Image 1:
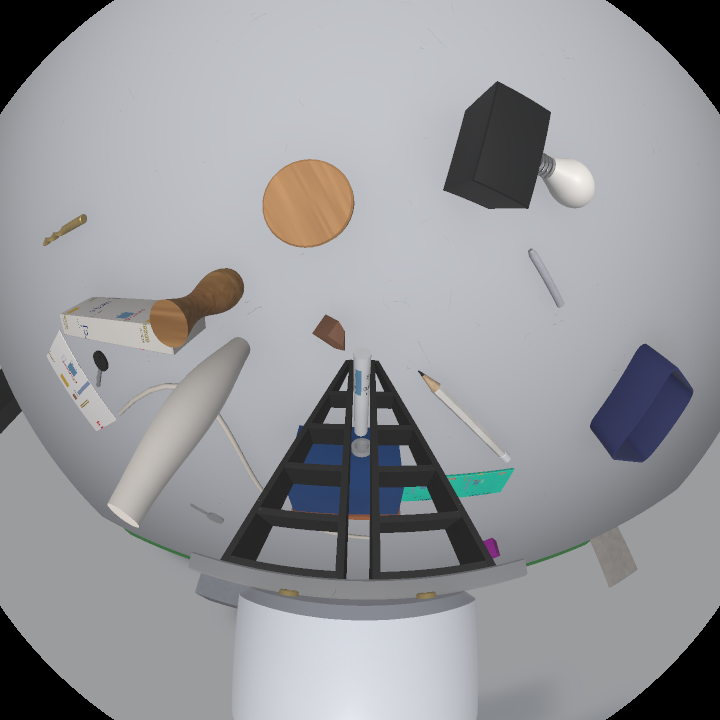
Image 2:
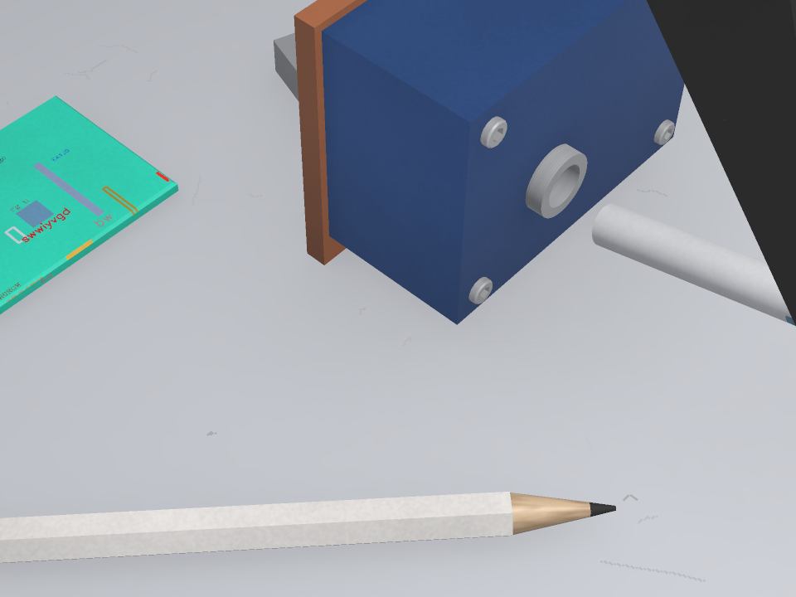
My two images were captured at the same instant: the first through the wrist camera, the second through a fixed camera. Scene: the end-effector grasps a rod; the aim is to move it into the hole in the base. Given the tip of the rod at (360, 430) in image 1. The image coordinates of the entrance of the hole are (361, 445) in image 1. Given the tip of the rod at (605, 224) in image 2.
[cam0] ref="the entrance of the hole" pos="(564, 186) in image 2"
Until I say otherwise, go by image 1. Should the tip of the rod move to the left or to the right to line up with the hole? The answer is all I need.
right
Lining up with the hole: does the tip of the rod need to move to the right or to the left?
right
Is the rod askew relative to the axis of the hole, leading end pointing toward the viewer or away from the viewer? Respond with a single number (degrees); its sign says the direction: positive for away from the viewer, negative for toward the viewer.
14
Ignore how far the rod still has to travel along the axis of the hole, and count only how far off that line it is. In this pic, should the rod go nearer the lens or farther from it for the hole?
Nearer
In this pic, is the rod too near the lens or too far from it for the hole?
Too far
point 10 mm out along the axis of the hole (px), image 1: (362, 434)
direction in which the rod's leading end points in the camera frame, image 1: [-0.01, 0.73, 0.69]
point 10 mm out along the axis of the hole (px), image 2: (609, 213)
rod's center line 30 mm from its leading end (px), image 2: (750, 281)
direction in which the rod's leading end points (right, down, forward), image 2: [-0.71, -0.35, 0.61]
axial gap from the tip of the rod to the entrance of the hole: 9 mm
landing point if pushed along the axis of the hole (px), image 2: (564, 199)
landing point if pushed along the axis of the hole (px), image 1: (360, 441)
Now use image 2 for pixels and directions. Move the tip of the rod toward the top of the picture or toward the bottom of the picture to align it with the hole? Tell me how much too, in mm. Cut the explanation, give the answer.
up, 2 mm
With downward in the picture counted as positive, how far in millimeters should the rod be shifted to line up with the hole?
-2 mm
